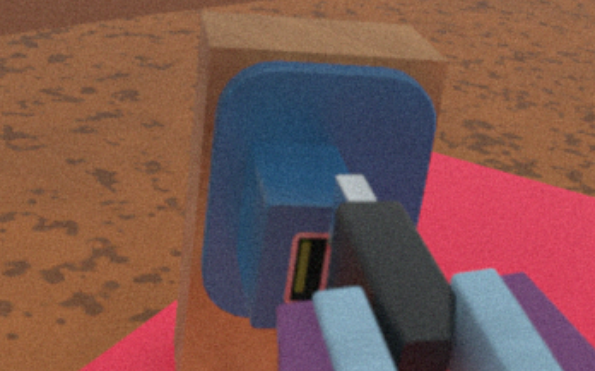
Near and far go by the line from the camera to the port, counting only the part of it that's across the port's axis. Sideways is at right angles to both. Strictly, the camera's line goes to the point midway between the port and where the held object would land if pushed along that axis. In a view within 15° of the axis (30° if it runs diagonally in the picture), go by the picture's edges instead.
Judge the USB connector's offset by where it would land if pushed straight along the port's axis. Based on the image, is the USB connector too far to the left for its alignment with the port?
No
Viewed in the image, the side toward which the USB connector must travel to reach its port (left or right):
Left
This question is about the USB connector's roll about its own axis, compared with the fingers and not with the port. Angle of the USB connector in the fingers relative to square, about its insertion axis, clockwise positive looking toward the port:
+7°
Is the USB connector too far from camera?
No
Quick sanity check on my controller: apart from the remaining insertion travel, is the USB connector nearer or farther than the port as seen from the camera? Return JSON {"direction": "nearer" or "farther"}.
{"direction": "nearer"}
